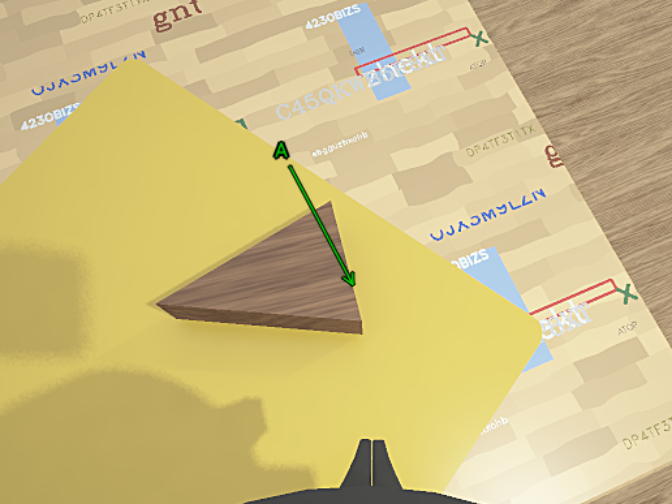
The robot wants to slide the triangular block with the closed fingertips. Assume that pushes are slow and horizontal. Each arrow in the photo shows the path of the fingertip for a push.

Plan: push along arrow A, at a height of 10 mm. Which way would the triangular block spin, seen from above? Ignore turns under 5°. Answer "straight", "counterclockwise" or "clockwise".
clockwise
